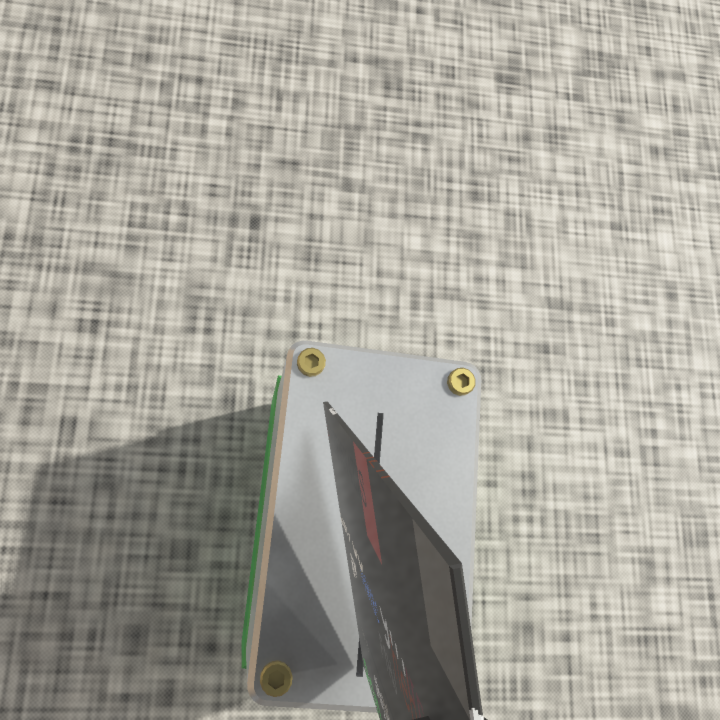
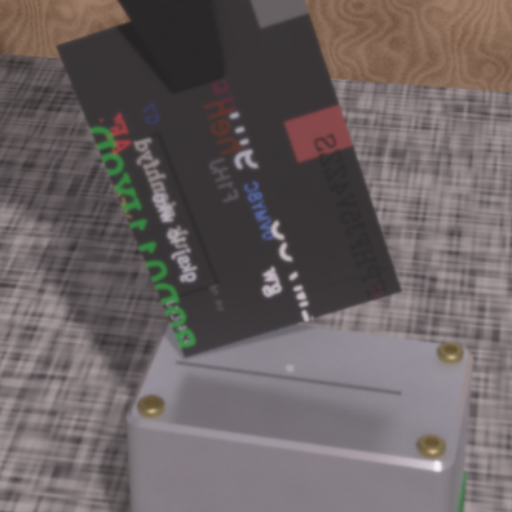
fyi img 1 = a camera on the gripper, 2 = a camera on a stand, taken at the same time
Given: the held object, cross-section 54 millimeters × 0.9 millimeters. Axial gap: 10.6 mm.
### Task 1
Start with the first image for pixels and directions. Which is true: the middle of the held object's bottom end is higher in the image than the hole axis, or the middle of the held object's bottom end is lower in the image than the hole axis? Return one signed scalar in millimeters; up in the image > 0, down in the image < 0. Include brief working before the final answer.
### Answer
Tip at (345, 535), hole at (370, 538)
Gap along the axis ≈ 10.6 mm
Pushed straight in, it lands at (338, 535)
Its miss has a component of 2.5 px up in the image
Scale that way ≈ 4.86 px/mm
Offset = 2.5 / 4.86 = 0.5 mm
Answer: 0.5

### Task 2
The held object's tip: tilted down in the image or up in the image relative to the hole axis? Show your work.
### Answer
Tip at (345, 535)
50 mm back along its center line: (399, 668)
If it were straight, that would be at (405, 537)
The difference has a component of 133.0 px down in the image
At about 8.56 px/mm, that's 133.0 / 8.56 = 15.5 mm
Its rear end leans asin(15.5 / 50) = 18° that way, so its tip points up in the image
Answer: Up

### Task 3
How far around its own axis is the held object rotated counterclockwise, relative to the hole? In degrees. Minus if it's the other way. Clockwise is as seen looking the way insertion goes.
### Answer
17
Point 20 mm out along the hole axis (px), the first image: (390, 538)
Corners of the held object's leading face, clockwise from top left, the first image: (323, 408), (328, 408), (366, 658), (362, 659)
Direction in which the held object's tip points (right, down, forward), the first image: [-0.14, -0.06, 0.99]
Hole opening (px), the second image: (287, 377)
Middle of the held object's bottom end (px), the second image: (292, 324)
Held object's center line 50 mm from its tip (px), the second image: (226, 147)
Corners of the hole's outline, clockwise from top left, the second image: (179, 360), (397, 390), (397, 394), (178, 364)
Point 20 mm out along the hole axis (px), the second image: (287, 309)
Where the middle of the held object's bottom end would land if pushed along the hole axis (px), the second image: (292, 359)
